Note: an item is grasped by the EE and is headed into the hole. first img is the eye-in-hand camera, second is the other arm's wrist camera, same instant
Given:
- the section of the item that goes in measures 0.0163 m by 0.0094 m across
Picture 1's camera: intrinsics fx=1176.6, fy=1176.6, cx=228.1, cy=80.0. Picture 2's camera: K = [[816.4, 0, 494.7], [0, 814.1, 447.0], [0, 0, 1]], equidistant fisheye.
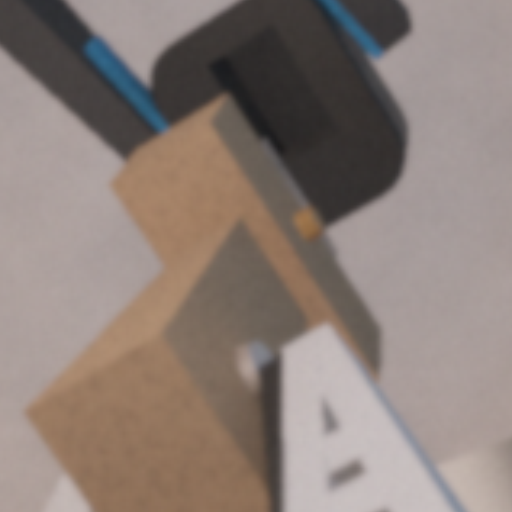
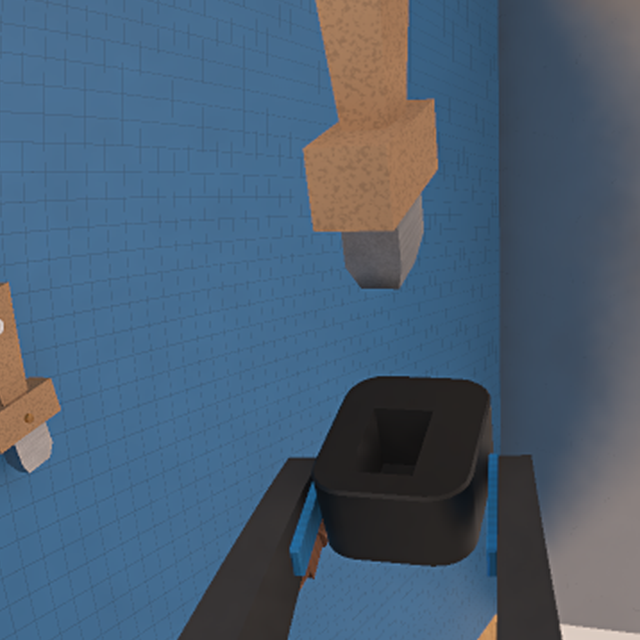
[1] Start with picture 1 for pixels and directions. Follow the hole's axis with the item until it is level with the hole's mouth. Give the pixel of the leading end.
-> (300, 149)

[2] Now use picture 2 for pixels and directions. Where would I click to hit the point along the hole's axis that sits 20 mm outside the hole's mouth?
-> (378, 348)

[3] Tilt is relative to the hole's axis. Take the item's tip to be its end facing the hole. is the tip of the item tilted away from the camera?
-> no

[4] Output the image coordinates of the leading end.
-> (388, 275)

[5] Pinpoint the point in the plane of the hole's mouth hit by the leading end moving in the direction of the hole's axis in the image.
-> (406, 412)

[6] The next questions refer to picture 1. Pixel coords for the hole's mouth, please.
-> (273, 98)

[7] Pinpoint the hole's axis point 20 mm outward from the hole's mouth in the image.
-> (252, 124)

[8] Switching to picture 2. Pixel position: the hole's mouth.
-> (392, 440)

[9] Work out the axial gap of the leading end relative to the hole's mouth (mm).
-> 29.5 mm

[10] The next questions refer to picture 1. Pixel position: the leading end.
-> (272, 200)

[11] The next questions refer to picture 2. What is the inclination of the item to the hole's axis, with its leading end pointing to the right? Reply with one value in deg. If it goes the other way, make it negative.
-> -1

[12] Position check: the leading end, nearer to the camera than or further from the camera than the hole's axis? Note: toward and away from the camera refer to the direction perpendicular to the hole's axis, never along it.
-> Further

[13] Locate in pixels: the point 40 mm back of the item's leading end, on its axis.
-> (368, 42)

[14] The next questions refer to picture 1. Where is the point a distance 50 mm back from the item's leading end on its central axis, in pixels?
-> (209, 388)
